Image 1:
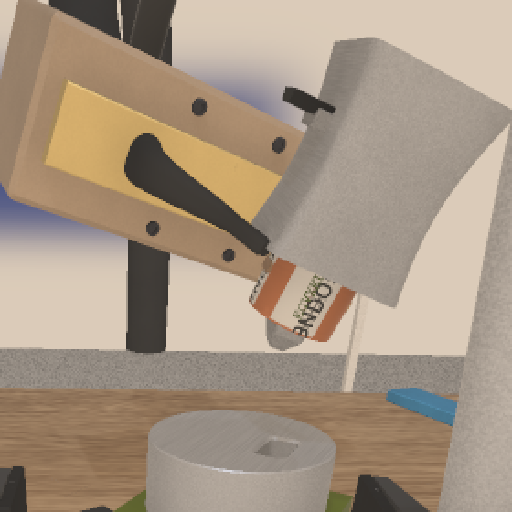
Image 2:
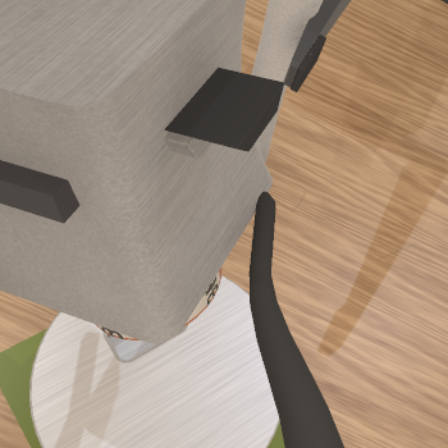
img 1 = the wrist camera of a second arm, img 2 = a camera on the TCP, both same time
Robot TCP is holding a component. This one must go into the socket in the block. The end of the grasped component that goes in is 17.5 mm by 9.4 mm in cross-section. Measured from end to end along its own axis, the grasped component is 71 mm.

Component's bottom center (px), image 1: (274, 344)
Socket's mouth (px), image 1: (276, 446)
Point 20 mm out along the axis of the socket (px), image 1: (285, 384)
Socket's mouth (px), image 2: (146, 327)
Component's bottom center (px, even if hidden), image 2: (162, 304)
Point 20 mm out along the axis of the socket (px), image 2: (150, 300)
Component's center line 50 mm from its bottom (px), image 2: (103, 113)
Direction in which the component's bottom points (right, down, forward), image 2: [0.00, 0.69, 0.72]
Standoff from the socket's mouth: 31.0 mm
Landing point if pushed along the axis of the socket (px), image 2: (154, 345)
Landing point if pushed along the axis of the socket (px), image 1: (262, 443)
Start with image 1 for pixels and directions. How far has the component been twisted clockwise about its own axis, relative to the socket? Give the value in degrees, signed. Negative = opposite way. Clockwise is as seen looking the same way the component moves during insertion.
-31
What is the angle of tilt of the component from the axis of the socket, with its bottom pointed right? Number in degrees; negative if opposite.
-22
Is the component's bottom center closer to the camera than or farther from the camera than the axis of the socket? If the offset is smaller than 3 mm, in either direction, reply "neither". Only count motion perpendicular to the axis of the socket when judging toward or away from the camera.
neither
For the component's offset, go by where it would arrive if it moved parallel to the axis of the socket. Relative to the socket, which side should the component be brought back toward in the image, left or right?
Right
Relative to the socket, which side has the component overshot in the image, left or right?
Left
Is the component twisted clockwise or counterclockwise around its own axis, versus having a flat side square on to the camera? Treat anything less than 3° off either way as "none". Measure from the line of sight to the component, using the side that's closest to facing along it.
Counterclockwise
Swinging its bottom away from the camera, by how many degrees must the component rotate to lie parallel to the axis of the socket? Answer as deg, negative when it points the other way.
-3
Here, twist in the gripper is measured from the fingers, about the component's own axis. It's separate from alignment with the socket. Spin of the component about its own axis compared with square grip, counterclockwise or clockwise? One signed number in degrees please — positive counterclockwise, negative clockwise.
-21
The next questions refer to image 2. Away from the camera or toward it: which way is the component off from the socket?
toward
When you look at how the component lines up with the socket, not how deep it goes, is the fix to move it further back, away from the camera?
Yes
